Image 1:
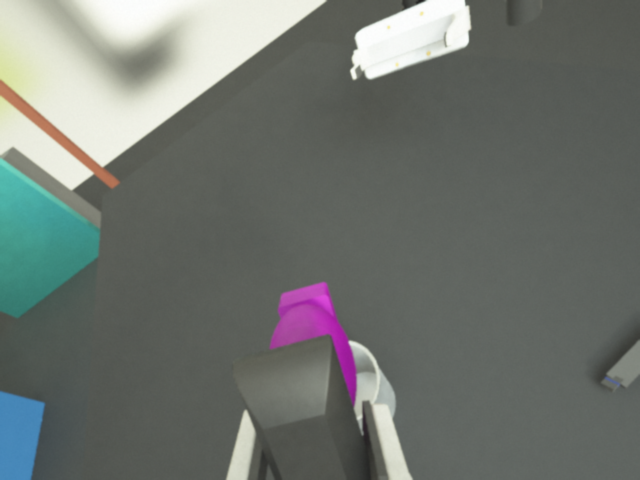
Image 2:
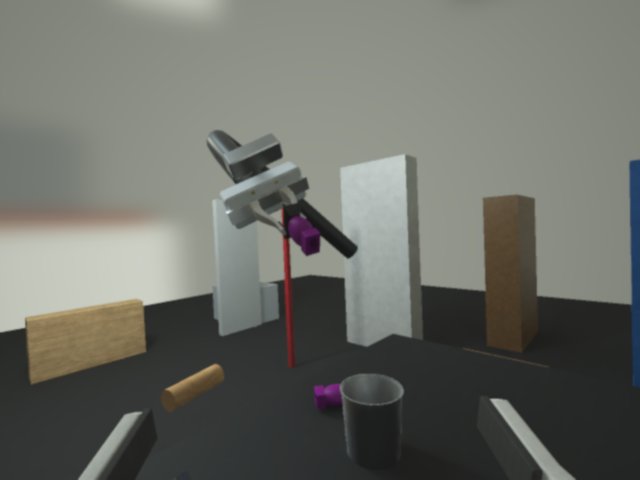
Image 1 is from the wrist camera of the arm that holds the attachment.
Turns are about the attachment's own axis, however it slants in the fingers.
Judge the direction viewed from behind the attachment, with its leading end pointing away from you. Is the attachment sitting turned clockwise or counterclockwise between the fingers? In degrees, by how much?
14 degrees counterclockwise
